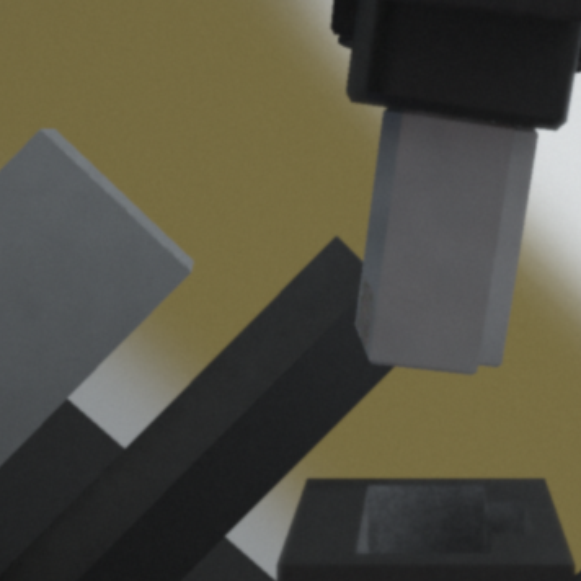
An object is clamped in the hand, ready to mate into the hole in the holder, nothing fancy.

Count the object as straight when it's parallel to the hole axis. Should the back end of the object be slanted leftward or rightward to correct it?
It should be slanted leftward.

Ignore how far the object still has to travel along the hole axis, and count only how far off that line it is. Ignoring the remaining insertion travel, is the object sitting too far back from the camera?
Yes.

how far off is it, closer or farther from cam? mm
farther, 12.9 mm

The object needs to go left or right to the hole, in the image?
Right
